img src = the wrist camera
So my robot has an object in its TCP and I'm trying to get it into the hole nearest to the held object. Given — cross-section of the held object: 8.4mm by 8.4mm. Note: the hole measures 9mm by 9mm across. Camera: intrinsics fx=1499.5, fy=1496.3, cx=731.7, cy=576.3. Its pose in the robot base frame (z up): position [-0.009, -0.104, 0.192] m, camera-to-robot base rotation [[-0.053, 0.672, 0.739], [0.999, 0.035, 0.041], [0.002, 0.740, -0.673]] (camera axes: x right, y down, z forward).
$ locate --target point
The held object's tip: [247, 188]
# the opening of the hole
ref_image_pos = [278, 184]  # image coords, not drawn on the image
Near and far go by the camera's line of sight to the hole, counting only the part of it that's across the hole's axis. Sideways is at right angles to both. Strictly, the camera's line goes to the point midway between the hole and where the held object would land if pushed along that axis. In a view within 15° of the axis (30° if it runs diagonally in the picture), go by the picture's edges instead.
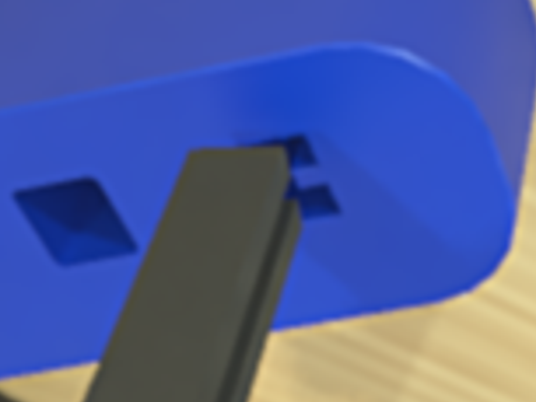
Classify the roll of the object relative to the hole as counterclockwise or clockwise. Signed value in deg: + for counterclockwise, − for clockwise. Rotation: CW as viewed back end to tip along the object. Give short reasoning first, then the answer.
Across its tip, its midline runs from [201, 188] to [293, 187]
Matched to the hole, that would run from [205, 196] to [290, 179]
So it's rolled about 12° clockwise
=> -12
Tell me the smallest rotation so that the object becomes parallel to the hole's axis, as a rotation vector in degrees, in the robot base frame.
[1, 0, 0]
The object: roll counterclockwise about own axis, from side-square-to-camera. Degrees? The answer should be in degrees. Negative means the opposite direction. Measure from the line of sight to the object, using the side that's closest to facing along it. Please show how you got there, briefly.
Across its tip, its midline runs from [201, 188] to [293, 187]
Square to the camera, that would run from [201, 168] to [292, 206]
So it's rolled about 29° counterclockwise
=> 29
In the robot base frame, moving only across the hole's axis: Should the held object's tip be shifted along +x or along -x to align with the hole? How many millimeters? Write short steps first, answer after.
Move right ≈ 2.5 mm, along [0.44, 0.90, 0.00]
Move farther from the camera ≈ 3.0 mm, along [0.90, -0.44, 0.00]
x: 2.5 × 0.44 + 3.0 × 0.9 = 3.8 mm
=> 3.8 mm +x
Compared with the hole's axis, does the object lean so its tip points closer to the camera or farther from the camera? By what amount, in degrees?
1° farther
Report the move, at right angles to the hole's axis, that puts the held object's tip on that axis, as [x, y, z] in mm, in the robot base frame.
[3.8, 0.9, 0.0]
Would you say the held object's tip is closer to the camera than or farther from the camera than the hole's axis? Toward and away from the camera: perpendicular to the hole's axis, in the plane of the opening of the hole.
closer
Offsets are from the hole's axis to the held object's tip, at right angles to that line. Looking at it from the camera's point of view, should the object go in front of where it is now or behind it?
behind
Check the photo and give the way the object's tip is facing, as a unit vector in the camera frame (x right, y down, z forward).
[-0.01, -0.74, 0.68]
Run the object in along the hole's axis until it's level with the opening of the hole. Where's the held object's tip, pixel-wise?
[262, 149]
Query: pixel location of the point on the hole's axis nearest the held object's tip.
[264, 223]
